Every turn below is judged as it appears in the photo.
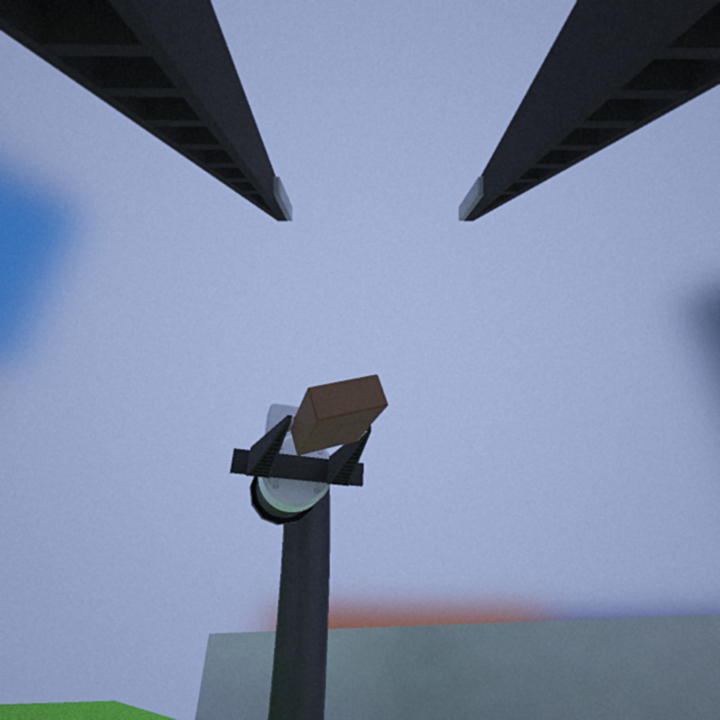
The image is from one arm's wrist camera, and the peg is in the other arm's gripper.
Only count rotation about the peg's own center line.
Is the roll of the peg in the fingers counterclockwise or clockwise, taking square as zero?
Counterclockwise
